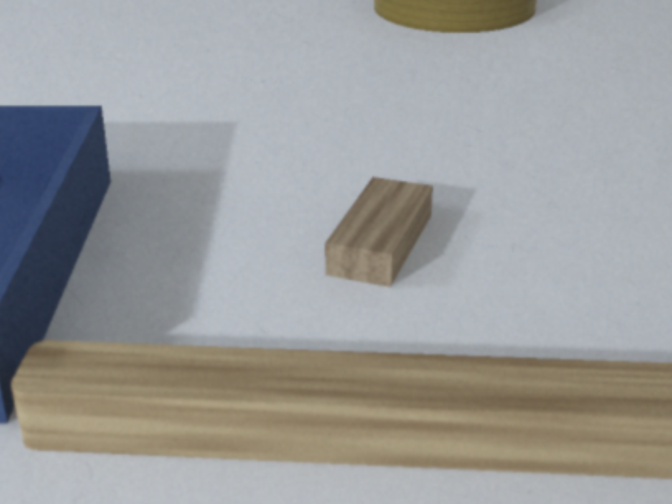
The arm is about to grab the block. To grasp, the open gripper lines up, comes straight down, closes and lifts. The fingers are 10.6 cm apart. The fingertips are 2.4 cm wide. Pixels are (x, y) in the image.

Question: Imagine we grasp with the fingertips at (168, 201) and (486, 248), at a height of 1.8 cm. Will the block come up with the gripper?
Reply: No.
